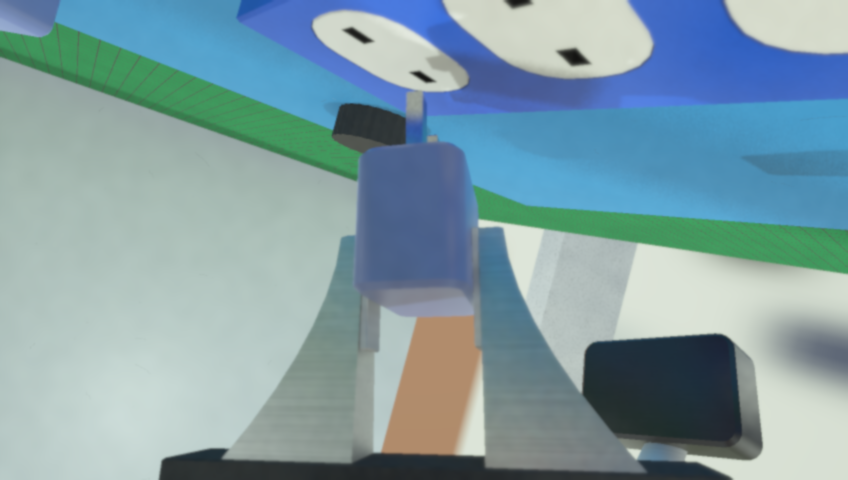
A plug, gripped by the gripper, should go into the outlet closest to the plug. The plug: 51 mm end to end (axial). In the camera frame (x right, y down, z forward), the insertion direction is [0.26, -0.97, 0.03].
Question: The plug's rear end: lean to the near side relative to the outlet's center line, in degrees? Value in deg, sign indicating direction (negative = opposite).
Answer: 17
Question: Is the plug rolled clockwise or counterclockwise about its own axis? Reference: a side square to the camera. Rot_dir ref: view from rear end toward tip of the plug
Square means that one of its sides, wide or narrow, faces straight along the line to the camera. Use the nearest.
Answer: Counterclockwise
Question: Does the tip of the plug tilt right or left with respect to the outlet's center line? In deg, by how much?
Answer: 13° left
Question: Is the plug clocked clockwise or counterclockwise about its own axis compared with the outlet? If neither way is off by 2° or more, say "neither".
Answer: Clockwise
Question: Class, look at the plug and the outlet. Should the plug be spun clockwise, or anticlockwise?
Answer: anticlockwise
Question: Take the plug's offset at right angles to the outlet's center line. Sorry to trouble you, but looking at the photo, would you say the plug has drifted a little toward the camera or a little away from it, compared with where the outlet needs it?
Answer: away
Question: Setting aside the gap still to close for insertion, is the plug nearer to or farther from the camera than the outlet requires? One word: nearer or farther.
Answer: farther
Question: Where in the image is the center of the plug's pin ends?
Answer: (425, 120)
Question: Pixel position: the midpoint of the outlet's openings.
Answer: (392, 57)
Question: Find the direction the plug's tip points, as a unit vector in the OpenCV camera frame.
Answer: [0.00, -0.96, 0.29]
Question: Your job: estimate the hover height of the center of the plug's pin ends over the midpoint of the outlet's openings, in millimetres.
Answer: 10
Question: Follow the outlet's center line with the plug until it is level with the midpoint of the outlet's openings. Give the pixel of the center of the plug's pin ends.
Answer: (435, 84)
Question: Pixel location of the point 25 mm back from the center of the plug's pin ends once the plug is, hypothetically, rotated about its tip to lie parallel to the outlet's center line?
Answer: (401, 208)
